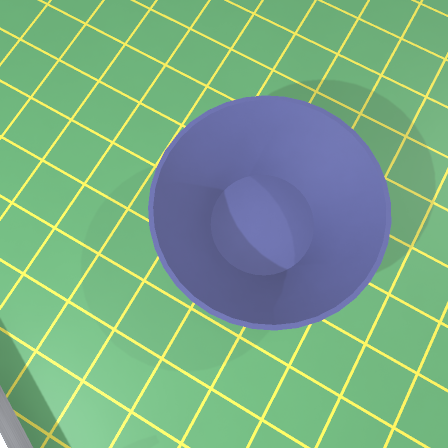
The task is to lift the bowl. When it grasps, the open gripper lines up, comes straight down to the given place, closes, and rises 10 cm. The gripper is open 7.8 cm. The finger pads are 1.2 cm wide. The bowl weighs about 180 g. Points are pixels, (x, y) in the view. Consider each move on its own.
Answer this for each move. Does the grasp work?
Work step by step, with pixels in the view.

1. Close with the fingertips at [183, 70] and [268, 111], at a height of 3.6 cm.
Way in: a finger hits the bowl at [273, 97].
Answer: No.

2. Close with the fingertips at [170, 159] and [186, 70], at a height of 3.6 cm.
Way in: a finger hits the bowl at [169, 147].
Answer: No.
